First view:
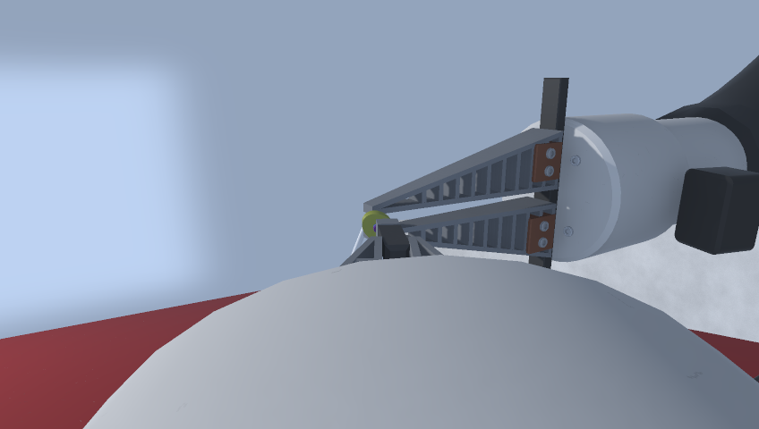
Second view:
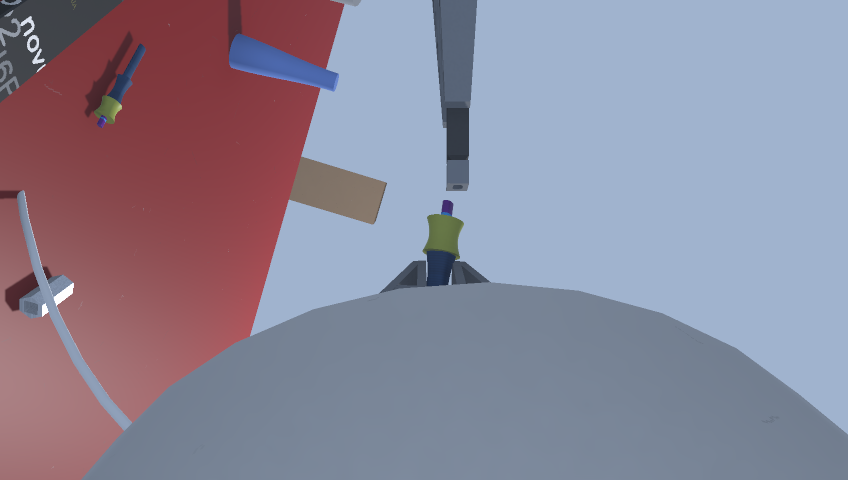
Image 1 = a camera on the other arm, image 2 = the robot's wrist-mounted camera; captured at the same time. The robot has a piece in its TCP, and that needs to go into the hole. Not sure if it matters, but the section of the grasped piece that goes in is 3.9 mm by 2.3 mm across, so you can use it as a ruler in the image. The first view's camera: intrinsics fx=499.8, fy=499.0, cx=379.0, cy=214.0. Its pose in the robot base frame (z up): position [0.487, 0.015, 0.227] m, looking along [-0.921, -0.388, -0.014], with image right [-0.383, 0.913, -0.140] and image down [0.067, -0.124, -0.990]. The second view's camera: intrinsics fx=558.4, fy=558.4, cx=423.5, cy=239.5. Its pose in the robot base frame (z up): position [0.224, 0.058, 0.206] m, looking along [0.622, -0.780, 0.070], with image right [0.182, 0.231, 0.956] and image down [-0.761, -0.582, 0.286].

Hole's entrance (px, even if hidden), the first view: [386, 226]
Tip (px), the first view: [379, 230]
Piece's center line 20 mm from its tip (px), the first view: [376, 221]
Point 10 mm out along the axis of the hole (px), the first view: [383, 218]
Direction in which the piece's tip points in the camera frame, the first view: [0.04, 0.14, -0.99]
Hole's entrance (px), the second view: [457, 187]
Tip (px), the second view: [448, 202]
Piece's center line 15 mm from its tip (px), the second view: [441, 255]
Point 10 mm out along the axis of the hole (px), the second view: [457, 223]
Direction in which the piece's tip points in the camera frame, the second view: [0.13, -0.96, 0.24]
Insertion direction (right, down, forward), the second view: [0.01, -0.98, 0.19]
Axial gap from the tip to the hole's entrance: 3.6 mm
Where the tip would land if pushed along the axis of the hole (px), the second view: [448, 189]
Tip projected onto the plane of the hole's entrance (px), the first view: [380, 233]

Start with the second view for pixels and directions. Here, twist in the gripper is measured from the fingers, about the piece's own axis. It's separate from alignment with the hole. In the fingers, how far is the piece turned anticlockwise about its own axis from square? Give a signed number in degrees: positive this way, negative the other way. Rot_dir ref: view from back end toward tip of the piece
26.5

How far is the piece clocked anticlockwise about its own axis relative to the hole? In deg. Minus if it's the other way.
26.7

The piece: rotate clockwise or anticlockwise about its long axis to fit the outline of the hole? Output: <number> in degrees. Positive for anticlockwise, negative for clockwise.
-26.7

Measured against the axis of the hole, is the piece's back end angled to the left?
Yes

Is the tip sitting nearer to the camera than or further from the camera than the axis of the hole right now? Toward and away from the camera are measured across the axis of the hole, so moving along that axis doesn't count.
Further

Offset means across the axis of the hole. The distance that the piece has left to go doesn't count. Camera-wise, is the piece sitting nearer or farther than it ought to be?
farther

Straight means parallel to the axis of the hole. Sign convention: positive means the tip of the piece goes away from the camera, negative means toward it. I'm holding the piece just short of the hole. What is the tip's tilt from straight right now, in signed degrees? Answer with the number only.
3.5

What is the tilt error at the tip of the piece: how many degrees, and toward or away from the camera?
3.5° away from the camera

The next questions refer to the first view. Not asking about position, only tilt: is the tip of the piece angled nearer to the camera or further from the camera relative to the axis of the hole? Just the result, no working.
Nearer
